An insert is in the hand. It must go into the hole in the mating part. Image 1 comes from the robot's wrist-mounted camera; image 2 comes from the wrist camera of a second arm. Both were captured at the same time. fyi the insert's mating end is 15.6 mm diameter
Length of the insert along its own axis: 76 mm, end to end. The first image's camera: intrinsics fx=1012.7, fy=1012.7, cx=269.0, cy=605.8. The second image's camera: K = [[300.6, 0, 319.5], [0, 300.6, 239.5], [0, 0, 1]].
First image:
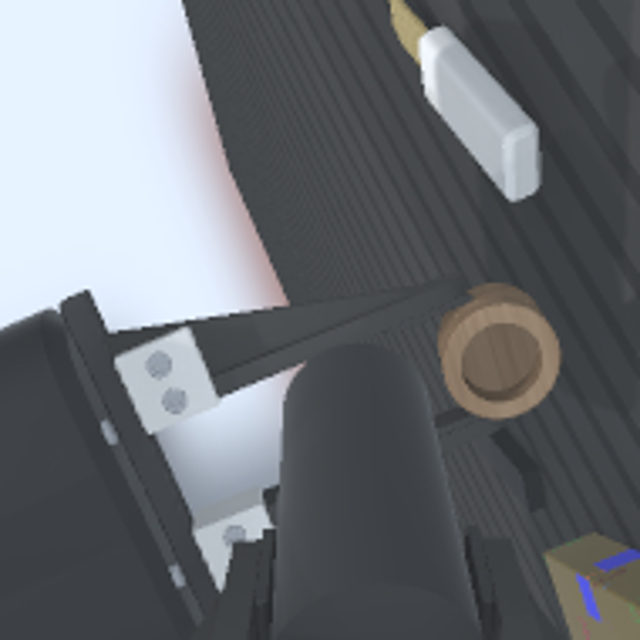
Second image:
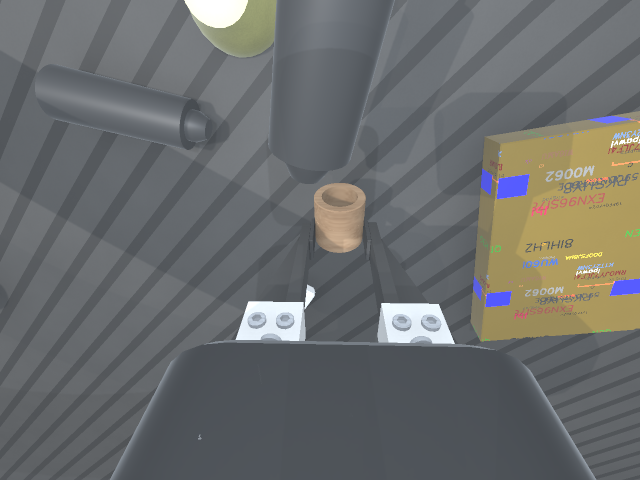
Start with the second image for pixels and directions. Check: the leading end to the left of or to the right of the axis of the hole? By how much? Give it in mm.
12.6 mm left
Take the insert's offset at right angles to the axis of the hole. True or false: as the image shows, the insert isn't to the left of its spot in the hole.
False
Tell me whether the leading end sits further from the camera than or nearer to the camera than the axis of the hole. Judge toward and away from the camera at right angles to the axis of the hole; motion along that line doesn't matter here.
Nearer
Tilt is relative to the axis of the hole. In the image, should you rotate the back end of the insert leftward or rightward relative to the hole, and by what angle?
Leftward, 12°
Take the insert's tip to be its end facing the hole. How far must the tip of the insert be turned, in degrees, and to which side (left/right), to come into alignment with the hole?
12 degrees, right
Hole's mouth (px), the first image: (501, 363)
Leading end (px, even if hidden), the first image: (353, 388)
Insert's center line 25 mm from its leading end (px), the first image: (359, 457)
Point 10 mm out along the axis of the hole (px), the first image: (506, 375)
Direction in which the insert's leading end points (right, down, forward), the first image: [0.03, -0.62, 0.79]
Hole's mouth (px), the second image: (339, 196)
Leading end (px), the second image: (305, 175)
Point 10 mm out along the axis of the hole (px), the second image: (340, 176)
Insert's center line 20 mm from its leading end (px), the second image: (316, 113)
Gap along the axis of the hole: 25.8 mm
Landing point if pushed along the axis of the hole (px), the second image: (309, 235)
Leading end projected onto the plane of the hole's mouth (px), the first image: (357, 354)
